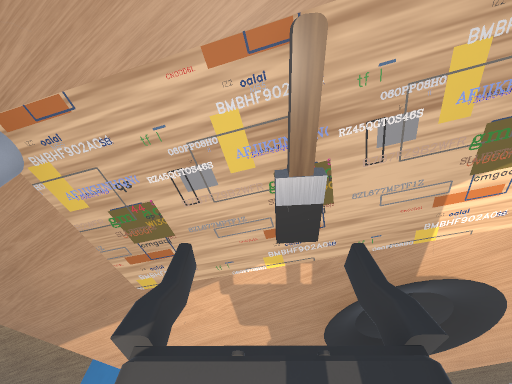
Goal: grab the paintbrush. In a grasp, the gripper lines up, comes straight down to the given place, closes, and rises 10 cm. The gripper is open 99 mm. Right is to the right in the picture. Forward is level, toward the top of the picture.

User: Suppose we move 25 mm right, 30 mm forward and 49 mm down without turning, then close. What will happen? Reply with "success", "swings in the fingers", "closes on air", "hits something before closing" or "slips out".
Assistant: success

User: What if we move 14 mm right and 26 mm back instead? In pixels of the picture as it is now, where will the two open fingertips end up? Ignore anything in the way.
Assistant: (220, 280) and (358, 280)

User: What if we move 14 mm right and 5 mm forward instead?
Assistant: (214, 251) and (370, 250)
